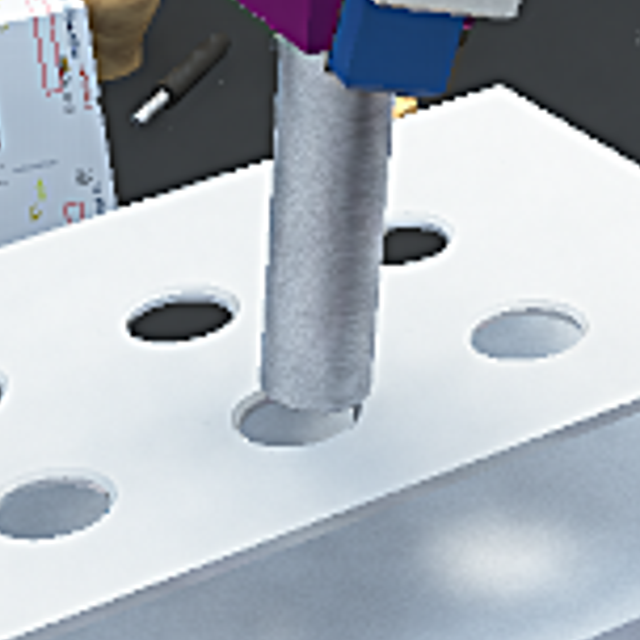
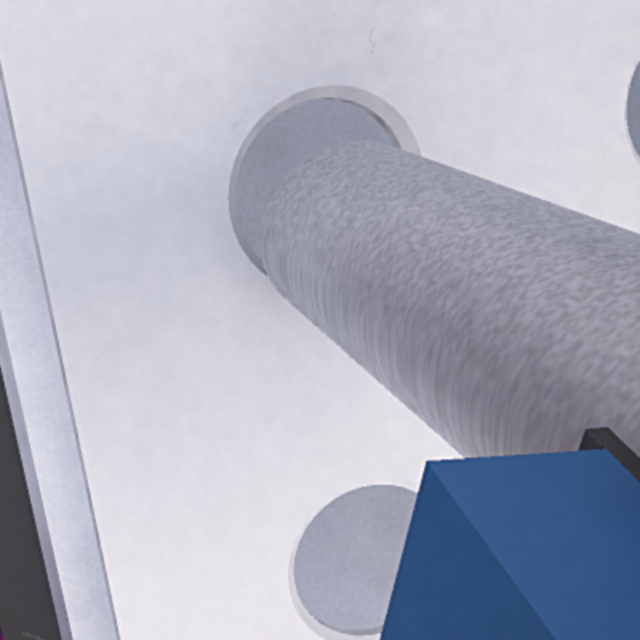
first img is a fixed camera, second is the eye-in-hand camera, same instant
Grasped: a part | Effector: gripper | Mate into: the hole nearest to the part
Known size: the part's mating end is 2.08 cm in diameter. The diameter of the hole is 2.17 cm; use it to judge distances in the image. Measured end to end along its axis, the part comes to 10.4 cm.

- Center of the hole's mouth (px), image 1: [296, 412]
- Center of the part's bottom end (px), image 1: [314, 388]
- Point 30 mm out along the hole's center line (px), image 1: [277, 269]
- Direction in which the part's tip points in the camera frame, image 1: [-0.07, 0.88, 0.46]
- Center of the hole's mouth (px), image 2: [326, 190]
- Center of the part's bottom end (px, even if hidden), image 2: [344, 228]
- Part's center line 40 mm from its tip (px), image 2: [539, 345]
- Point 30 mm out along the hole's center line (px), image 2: [476, 202]
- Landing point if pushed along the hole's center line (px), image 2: [330, 226]
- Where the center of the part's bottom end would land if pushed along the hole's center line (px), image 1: [317, 405]
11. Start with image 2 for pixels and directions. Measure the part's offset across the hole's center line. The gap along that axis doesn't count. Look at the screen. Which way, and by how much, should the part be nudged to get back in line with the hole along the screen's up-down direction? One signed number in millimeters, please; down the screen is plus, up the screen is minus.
-4 mm
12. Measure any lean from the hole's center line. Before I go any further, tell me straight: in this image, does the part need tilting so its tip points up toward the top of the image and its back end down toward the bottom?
No
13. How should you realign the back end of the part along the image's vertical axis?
Tilt it up
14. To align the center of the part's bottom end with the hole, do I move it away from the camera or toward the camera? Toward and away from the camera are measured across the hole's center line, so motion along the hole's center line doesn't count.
Toward
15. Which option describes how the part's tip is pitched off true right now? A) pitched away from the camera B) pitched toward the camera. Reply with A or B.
A
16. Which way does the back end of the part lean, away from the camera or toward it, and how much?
Toward the camera, 2.4 degrees.
